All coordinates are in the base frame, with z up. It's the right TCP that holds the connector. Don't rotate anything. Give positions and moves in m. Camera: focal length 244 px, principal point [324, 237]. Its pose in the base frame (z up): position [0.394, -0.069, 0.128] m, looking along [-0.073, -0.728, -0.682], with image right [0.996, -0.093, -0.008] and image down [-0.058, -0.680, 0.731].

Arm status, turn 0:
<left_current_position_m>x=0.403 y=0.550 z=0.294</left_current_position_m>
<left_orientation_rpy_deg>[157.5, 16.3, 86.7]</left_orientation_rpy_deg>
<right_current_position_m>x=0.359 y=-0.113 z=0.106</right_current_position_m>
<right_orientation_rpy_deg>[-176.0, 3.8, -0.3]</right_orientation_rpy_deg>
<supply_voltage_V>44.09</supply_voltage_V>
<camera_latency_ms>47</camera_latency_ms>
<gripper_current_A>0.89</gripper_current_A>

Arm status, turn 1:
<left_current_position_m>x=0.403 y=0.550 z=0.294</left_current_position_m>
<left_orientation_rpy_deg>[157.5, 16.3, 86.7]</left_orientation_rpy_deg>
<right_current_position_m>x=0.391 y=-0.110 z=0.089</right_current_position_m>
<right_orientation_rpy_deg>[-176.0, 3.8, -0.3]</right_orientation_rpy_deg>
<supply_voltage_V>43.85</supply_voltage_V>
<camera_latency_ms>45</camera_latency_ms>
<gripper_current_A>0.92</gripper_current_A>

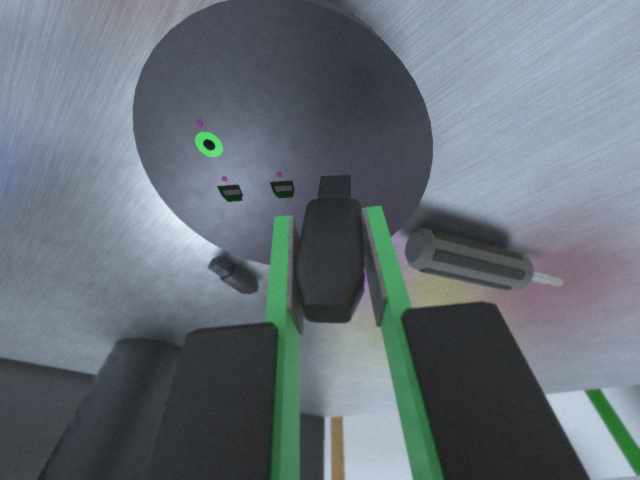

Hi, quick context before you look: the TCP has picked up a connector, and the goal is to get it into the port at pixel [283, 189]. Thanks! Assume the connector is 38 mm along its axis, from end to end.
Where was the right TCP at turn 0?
x=0.359 y=-0.113 z=0.106

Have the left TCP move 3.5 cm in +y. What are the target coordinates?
x=0.403 y=0.585 z=0.294

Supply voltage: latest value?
43.85 V
